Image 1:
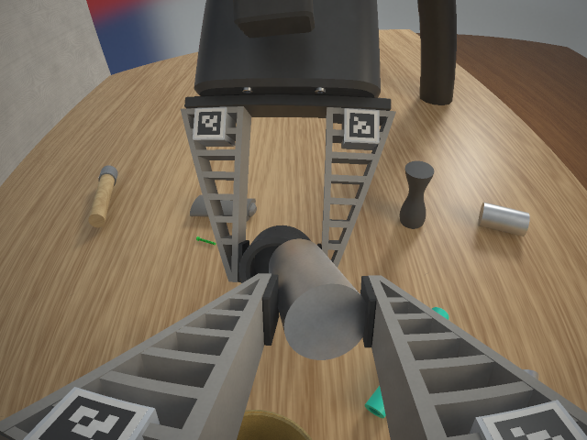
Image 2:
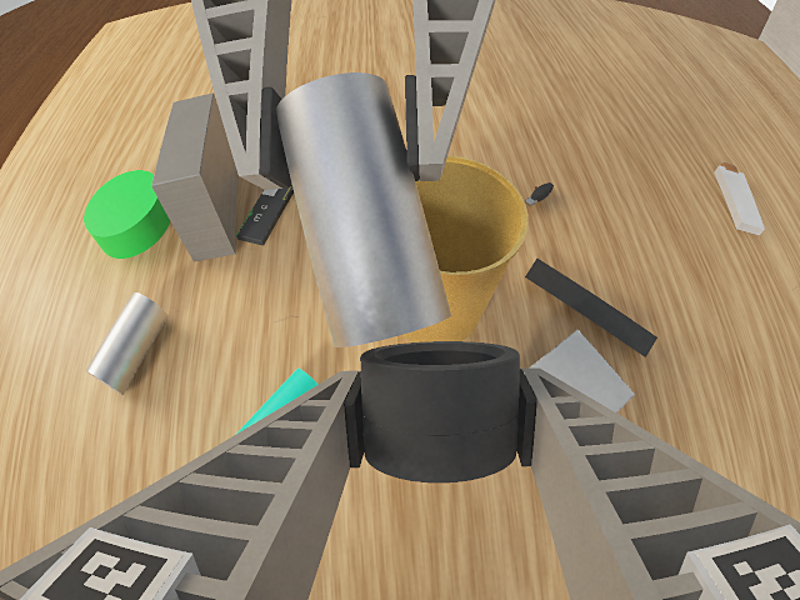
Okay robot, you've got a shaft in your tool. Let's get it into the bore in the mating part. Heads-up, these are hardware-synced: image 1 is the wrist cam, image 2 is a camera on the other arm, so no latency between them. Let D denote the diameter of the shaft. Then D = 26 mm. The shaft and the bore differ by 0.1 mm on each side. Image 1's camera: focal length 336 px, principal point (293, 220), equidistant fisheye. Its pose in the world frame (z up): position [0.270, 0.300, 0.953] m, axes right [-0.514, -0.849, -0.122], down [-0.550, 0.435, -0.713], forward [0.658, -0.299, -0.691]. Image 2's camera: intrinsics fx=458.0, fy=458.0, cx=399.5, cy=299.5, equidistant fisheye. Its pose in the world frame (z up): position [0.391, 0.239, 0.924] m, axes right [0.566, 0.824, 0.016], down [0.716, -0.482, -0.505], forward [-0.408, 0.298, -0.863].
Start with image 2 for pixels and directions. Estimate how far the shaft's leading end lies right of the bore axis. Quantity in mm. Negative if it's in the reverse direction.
-10.4
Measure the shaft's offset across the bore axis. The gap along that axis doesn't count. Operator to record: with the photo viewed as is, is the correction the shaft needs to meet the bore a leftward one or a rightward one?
Rightward
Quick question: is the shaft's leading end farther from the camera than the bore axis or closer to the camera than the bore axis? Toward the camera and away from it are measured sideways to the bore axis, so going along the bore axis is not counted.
closer
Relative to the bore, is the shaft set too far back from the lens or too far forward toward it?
Too far forward toward the lens, 5.4 mm.
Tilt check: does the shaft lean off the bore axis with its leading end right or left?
right
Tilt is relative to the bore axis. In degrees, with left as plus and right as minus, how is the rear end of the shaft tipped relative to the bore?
+14°
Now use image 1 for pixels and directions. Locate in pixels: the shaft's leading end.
(297, 267)
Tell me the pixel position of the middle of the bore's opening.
(276, 273)
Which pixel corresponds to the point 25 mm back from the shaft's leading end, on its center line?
(309, 288)
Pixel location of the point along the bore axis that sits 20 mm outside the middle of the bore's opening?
(270, 290)
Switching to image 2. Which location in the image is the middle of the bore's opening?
(439, 352)
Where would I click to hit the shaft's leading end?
(392, 330)
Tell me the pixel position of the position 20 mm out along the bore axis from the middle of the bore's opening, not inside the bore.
(438, 264)
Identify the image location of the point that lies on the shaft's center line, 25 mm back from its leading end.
(362, 218)
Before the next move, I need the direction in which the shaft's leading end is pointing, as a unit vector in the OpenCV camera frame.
[0.26, 0.97, 0.04]
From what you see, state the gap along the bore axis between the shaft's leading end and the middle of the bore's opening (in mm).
6.0
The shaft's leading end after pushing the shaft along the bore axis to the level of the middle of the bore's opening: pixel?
(393, 357)
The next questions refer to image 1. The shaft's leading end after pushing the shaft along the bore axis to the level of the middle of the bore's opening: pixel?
(298, 263)
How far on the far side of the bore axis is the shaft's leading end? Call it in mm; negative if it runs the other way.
-8.2
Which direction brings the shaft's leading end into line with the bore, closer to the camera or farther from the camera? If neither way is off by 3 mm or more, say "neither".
farther
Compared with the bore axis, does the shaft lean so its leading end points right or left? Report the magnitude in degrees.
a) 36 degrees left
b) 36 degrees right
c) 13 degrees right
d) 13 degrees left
d
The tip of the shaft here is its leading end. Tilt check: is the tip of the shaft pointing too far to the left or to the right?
left
